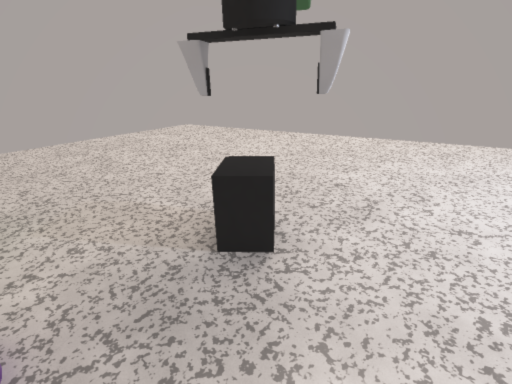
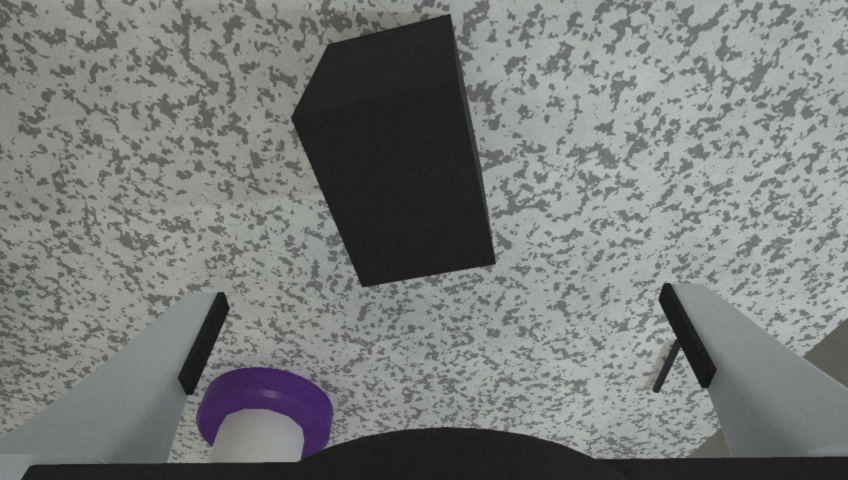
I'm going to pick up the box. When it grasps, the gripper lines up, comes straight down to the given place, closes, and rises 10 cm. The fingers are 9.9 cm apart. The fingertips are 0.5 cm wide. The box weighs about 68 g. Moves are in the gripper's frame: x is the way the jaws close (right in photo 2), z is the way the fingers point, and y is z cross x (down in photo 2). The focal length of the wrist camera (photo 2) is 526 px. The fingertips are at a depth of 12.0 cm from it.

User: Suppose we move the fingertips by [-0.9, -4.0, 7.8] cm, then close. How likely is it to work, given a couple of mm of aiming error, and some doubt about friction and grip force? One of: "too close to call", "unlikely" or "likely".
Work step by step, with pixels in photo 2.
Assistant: Open fingertips: [243, 28] and [570, 16]
Their height above the table: 5.7 cm
Way in: clear.
Between the pads: nothing. They close 0.9 cm to the side of it.
Answer: unlikely

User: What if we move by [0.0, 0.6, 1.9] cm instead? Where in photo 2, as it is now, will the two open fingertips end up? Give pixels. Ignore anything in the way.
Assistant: [254, 265] and [627, 257]

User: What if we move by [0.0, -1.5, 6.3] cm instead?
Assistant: [277, 123] and [600, 114]

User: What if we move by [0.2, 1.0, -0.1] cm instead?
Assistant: [245, 330] and [660, 323]

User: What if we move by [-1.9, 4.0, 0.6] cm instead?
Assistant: [206, 386] and [551, 381]
